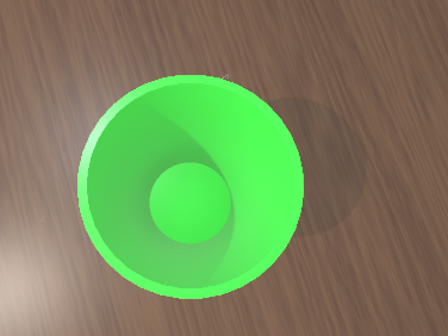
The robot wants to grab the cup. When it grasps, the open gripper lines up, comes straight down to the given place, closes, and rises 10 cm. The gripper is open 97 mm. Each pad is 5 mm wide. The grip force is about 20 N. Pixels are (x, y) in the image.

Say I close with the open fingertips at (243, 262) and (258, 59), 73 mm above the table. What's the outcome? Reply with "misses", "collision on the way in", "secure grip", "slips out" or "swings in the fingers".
collision on the way in
